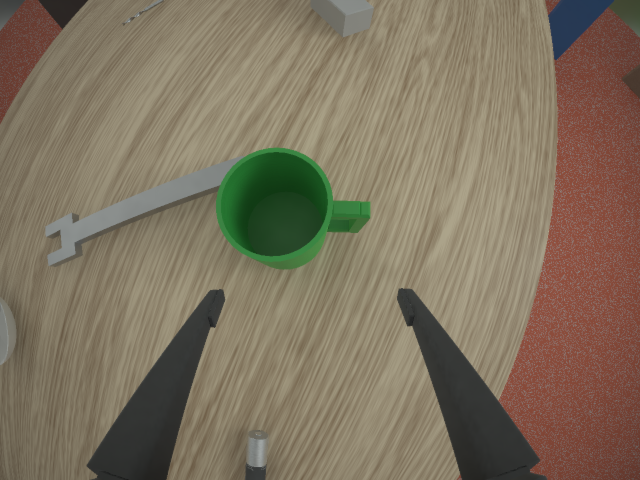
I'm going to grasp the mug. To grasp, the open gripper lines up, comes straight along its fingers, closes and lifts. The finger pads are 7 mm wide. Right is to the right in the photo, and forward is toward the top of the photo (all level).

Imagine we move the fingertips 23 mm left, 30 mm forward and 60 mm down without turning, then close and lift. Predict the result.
It slips out as the fingers close.

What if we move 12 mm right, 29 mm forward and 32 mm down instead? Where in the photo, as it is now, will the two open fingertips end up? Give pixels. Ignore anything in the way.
(259, 243) and (399, 243)

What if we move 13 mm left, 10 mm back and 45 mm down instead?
(225, 308) and (357, 308)

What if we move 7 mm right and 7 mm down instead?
(242, 294) and (407, 292)

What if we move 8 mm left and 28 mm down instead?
(224, 292) and (370, 292)
